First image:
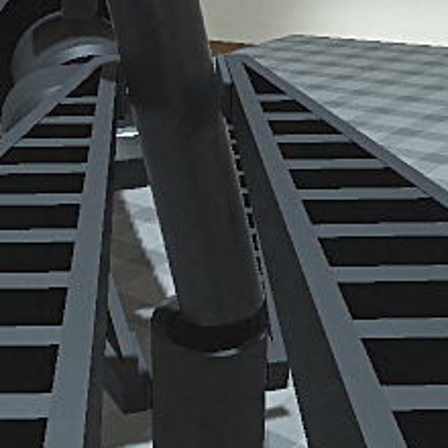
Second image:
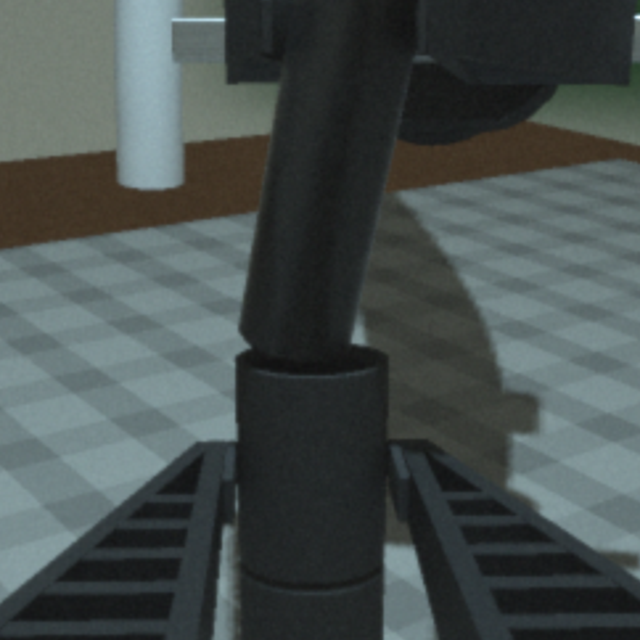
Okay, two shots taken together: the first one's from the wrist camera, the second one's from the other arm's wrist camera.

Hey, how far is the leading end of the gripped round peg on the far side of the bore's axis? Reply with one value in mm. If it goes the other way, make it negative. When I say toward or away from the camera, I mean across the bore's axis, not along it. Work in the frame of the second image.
0.3

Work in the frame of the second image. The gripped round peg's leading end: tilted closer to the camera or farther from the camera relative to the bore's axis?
Farther

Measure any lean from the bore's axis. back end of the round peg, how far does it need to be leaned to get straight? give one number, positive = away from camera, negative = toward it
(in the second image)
+10.7°

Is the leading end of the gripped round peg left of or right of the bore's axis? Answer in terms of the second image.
Left

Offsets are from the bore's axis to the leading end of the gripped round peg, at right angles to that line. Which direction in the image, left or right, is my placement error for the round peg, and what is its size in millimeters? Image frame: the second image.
Left, 2.9 mm

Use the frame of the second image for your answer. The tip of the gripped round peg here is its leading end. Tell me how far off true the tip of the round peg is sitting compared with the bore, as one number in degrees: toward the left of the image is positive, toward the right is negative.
10.5°
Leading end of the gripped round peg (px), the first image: [224, 311]
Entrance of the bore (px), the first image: [209, 320]
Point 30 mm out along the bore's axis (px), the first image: [210, 184]
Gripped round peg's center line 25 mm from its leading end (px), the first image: [197, 193]
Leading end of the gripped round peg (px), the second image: [292, 345]
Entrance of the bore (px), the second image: [312, 358]
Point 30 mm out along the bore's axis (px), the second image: [312, 154]
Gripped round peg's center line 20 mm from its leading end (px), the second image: [317, 219]
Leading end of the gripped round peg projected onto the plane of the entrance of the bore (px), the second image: [292, 357]
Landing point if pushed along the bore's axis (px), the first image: [223, 319]
